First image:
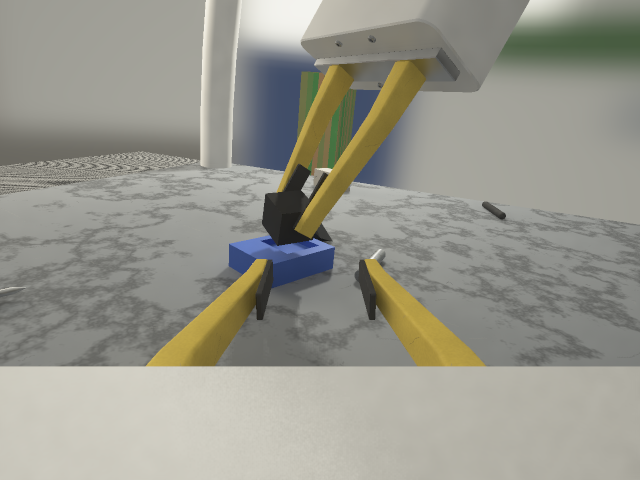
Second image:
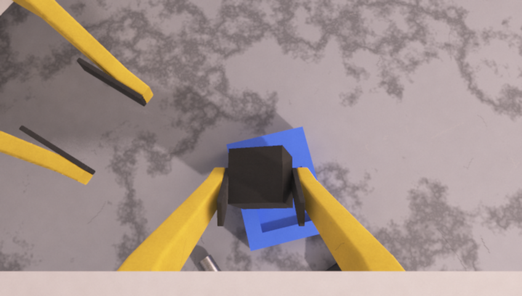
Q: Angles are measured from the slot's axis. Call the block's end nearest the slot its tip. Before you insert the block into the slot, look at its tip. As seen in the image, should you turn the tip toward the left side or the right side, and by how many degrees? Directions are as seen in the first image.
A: The right side, 5 degrees
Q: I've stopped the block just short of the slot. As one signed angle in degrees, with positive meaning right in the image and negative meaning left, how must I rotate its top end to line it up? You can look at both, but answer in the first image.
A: -5°
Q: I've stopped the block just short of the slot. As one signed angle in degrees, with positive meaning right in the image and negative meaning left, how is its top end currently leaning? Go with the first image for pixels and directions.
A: 5°
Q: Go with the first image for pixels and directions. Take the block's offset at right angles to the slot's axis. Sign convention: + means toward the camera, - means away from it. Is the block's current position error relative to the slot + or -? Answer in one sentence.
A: The error is +.
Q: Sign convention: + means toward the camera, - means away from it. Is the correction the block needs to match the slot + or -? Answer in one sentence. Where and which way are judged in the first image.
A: The correction is -.
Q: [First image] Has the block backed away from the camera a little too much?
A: No
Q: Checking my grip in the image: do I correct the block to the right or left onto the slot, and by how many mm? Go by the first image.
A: Right, 2.3 mm
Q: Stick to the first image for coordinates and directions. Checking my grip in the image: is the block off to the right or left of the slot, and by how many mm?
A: Left, 2.3 mm
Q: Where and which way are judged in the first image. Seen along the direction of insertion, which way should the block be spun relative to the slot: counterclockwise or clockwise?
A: It should be spun counterclockwise.
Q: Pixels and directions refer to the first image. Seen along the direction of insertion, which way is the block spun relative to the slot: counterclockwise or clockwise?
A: It's spun clockwise.
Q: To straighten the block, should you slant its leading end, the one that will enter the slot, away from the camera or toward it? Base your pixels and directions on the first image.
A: toward
